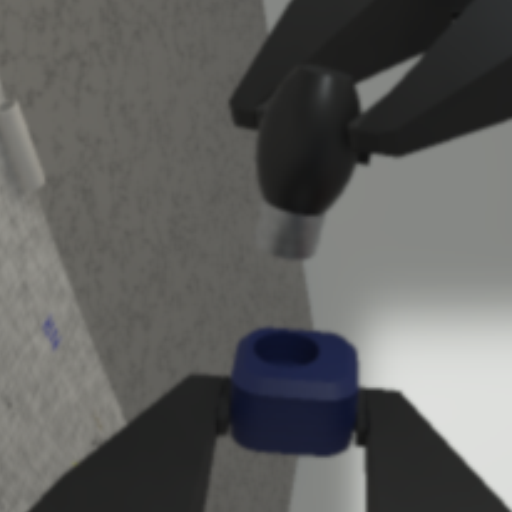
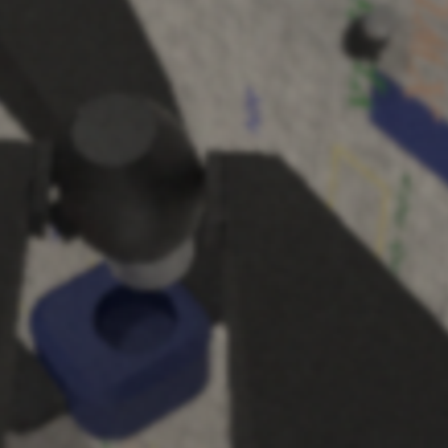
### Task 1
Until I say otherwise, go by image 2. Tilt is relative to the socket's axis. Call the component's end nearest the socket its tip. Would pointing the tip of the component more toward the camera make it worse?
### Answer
No
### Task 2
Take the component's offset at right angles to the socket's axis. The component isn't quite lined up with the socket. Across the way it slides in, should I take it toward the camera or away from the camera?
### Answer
away
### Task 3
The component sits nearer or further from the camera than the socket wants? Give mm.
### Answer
Nearer, 1.3 mm.
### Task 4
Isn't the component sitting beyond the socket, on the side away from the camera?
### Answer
No
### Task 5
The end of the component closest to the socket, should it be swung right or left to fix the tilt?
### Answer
It should be swung left.
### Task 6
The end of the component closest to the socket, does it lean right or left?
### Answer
It leans right.
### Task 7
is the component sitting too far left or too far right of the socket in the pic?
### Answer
too far right
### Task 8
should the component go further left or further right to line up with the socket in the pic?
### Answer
further left
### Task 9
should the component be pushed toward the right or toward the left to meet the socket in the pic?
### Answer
toward the left
